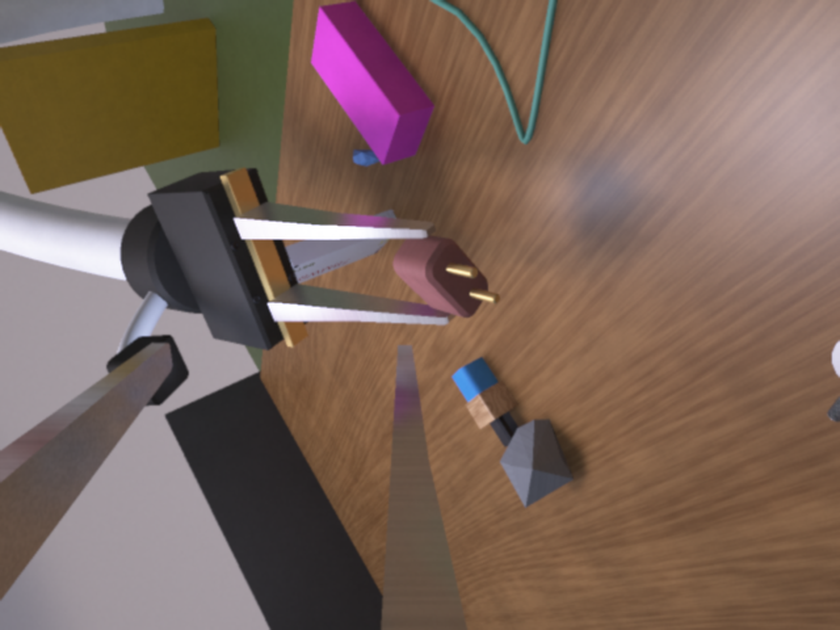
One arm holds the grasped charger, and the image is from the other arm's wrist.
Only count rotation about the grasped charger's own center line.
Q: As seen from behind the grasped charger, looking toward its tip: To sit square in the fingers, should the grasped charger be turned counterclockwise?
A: yes
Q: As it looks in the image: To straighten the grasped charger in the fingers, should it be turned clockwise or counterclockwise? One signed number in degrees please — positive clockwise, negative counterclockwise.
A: 29
